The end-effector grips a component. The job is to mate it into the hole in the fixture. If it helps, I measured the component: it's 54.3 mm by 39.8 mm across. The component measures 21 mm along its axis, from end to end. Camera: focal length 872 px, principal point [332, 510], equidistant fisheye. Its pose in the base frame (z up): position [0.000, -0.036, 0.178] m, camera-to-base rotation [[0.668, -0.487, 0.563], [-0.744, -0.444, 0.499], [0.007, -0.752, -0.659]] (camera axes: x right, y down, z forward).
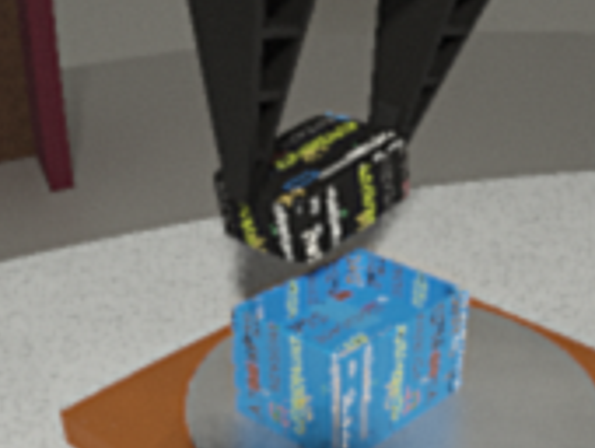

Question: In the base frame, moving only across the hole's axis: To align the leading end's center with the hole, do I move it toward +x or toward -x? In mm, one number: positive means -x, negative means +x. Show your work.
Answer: Move to the right ≈ 10.9 mm, along [0.66, -0.75, 0.00]
Move further from the camera ≈ -26.9 mm, along [0.75, 0.66, 0.00]
x: 10.9 × 0.66 + -26.9 × 0.75 = -13.0 mm
=> +13.0

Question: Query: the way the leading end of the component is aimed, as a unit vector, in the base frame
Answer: [0.19, 0.00, -0.98]

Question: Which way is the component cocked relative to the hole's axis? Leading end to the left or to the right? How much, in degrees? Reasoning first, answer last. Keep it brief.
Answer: Leading end at [318, 211]
20 mm back along its center line: [310, 156]
If it were straight, that would be at [318, 152]
The difference has a component of 8.1 px to the left
At about 3.23 px/mm, that's 8.1 / 3.23 = 2.5 mm
Its upper end leans asin(2.5 / 20) = 7° that way, so its leading end points to the right
=> 7° right

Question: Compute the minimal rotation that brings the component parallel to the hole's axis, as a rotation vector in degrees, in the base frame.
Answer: [0, 11, 0]

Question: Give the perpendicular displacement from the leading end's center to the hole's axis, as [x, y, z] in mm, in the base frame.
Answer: [-12.9, -26.0, 0.0]

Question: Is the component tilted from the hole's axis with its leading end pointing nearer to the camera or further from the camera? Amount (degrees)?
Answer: 8° further

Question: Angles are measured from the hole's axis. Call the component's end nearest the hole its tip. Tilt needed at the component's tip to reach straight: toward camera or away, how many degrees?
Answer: Toward, 8°

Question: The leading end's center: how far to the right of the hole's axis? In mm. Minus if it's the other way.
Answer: -10.9

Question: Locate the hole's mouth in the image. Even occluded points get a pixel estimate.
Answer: [352, 296]

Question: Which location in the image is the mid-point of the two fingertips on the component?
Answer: [315, 183]

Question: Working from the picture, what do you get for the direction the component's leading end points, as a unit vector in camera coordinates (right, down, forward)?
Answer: [0.12, 0.64, 0.75]

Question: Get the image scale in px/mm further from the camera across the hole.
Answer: 1.5

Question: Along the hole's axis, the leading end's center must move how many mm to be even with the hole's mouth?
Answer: 17.6 mm

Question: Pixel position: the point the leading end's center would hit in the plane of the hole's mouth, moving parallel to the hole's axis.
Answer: [318, 259]
